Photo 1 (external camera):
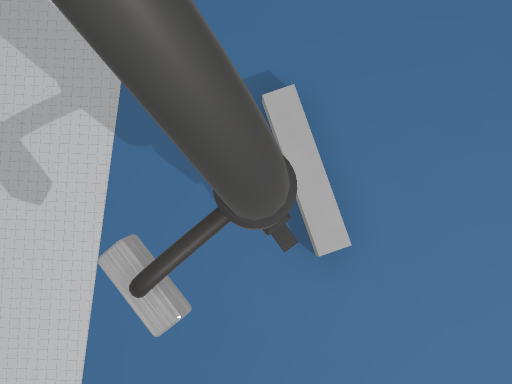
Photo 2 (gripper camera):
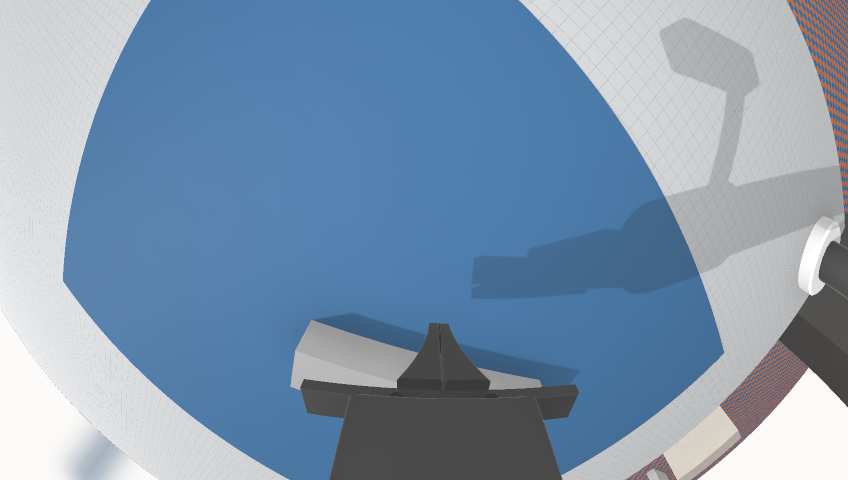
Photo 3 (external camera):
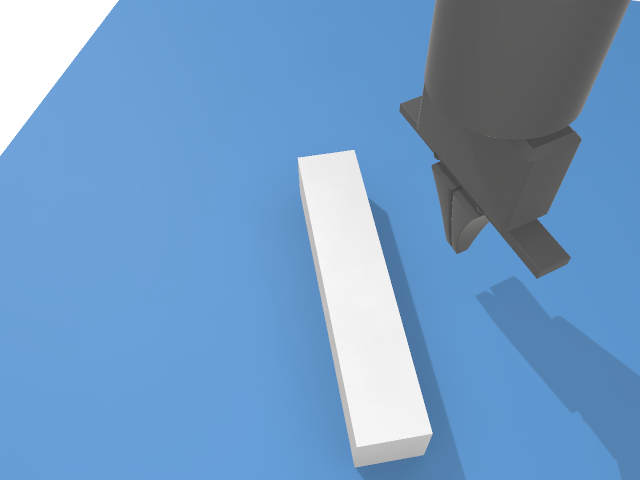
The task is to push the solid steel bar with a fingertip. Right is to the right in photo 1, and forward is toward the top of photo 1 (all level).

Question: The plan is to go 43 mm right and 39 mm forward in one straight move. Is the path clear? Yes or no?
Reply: No
